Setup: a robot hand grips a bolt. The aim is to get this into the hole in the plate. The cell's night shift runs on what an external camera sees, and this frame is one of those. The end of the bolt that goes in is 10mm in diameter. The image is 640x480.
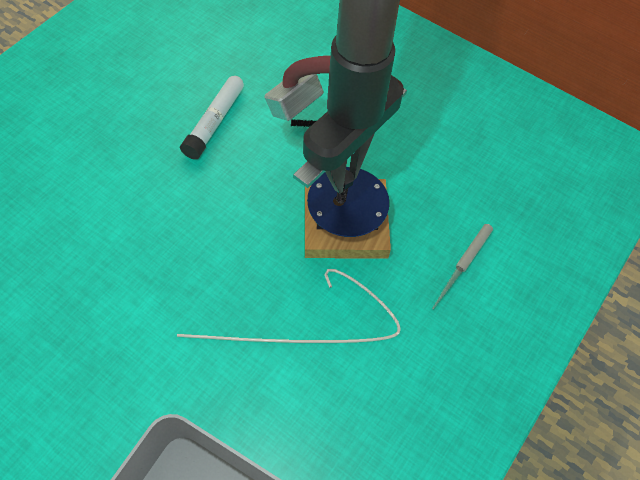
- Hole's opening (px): [338, 201]
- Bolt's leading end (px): [341, 199]
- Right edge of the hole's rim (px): [344, 201]
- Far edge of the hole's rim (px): [339, 196]
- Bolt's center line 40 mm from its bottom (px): [344, 177]
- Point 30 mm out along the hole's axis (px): [340, 184]
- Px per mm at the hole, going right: 1.0
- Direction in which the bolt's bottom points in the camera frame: [-0.06, 0.45, 0.89]
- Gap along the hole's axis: 1.3 mm
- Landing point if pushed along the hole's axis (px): [341, 200]
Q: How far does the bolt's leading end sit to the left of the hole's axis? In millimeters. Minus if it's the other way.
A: -2.1
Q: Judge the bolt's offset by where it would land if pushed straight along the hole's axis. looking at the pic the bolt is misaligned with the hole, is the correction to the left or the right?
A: to the left
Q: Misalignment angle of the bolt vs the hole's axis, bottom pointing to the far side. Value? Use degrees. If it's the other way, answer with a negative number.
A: +2
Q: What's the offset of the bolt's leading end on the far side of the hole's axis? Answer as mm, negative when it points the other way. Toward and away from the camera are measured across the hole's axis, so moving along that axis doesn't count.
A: +1.3
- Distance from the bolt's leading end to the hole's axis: 2.5 mm
